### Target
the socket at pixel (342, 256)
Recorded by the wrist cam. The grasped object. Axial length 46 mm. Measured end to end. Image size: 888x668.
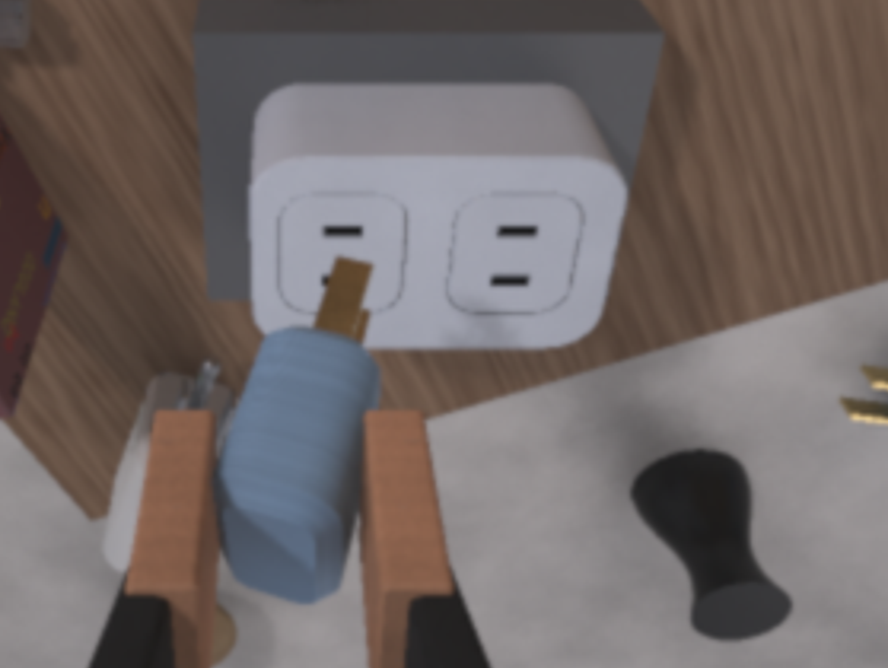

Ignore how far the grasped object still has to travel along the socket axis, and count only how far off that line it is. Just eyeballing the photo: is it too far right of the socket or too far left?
It's too far right.
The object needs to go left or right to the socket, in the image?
Left
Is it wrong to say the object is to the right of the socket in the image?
No
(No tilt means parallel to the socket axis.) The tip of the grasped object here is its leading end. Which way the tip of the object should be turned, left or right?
It should be turned to the left.
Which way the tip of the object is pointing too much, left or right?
It points too much to the right.
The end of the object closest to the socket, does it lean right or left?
It leans right.
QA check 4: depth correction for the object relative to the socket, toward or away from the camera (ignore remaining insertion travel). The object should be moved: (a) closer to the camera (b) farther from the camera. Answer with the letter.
b
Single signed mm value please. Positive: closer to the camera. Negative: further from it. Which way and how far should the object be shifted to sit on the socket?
-15.4
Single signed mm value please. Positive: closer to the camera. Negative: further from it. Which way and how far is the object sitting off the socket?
15.4
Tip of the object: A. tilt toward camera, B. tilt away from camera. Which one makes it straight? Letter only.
B
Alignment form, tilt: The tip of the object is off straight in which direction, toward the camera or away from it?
The tip is off straight by 9° toward the camera.
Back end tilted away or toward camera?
away
